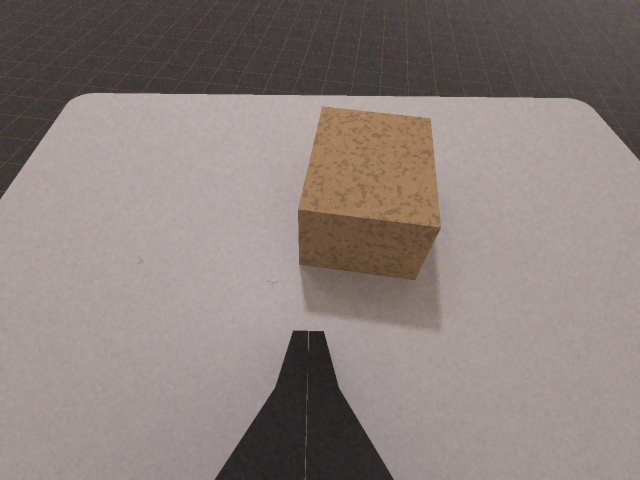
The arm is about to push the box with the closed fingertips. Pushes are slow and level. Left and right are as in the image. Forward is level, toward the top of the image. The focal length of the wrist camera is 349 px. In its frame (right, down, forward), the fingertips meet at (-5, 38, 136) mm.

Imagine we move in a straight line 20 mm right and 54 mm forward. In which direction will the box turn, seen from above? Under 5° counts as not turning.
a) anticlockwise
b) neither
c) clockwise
b

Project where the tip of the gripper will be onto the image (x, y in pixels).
(352, 231)

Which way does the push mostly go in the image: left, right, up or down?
up

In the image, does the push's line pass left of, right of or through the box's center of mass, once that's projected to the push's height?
Through it
